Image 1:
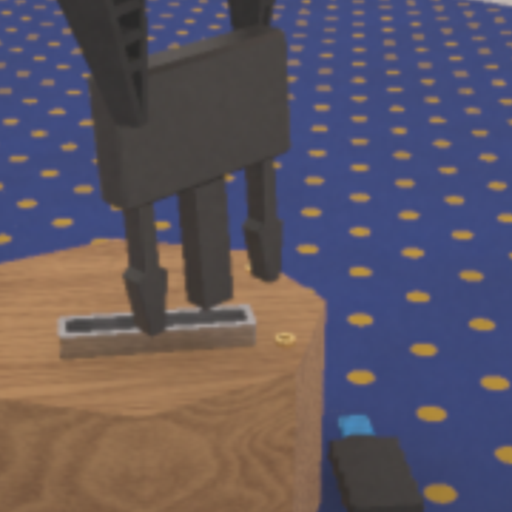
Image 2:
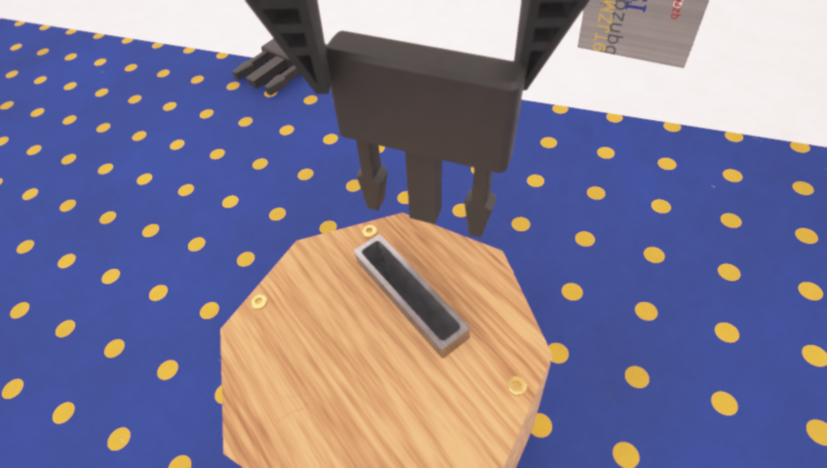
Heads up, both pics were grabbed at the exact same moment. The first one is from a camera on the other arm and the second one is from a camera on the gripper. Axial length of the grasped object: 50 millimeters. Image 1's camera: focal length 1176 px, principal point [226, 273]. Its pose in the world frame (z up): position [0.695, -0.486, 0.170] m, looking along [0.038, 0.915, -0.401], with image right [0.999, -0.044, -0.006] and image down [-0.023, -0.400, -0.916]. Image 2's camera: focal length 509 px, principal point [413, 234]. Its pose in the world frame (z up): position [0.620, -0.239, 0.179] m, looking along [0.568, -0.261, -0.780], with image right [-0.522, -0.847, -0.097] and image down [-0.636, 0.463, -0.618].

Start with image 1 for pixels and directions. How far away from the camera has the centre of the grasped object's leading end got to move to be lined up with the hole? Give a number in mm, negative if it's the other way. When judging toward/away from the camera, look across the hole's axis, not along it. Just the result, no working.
14
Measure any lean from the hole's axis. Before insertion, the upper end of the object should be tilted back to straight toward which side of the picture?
Right
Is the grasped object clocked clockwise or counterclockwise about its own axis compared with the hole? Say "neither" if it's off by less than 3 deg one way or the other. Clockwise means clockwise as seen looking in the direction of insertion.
counterclockwise
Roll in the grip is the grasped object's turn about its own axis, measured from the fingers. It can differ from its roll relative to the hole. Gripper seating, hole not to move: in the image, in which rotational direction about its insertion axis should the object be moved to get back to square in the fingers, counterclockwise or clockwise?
Counterclockwise
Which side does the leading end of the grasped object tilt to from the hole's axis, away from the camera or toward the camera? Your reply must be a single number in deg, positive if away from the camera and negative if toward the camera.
2
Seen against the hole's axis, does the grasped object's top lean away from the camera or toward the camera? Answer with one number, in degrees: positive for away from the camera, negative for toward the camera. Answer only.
-2
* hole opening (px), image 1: [156, 320]
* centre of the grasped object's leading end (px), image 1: [210, 301]
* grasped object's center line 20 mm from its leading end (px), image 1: [202, 206]
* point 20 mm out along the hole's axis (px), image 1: [153, 230]
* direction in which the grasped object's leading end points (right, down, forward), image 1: [0.06, 0.90, 0.44]
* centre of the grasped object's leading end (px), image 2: [425, 214]
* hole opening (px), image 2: [407, 286]
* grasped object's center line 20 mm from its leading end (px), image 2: [424, 163]
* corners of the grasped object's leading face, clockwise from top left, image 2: [374, 193], [486, 222], [481, 238], [366, 207]
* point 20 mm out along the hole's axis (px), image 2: [398, 241]
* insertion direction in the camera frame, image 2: [0.10, 0.62, 0.78]
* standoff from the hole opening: 10 mm
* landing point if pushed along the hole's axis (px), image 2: [428, 237]
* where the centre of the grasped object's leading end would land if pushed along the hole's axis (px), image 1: [211, 349]
